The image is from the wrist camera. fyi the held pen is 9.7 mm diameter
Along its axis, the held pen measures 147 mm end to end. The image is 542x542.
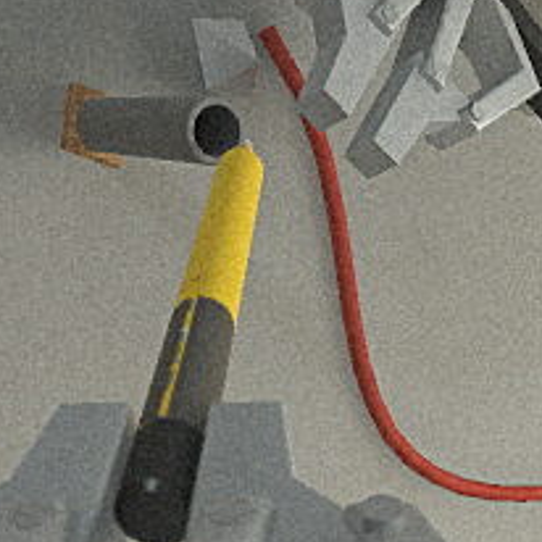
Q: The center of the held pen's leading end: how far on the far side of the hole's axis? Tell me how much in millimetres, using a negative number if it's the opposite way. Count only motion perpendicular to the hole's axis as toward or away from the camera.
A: 6.3

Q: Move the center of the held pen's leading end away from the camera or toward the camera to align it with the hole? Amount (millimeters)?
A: 6.3 mm toward

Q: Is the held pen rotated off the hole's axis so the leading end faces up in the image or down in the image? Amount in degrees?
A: 16° up

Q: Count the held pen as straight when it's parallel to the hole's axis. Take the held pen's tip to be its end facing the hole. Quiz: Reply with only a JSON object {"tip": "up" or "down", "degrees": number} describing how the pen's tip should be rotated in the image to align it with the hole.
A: {"tip": "down", "degrees": 16}

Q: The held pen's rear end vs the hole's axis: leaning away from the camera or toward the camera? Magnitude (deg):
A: 30° toward

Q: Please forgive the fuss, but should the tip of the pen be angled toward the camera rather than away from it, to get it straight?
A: Yes

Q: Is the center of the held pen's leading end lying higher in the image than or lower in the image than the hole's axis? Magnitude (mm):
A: 1.9 mm lower

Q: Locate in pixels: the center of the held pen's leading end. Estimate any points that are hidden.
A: (247, 141)

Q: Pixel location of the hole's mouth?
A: (217, 131)

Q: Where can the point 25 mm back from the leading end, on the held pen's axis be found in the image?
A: (239, 175)

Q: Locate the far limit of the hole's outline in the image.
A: (239, 132)

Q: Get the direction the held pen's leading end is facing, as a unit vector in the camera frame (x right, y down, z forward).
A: [-0.02, -0.57, 0.82]

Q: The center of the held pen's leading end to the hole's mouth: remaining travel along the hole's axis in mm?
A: 2.9 mm

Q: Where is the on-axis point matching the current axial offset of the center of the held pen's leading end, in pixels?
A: (222, 131)

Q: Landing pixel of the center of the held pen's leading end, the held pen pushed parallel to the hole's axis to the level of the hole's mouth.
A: (241, 141)

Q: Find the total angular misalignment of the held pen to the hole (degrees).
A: 34
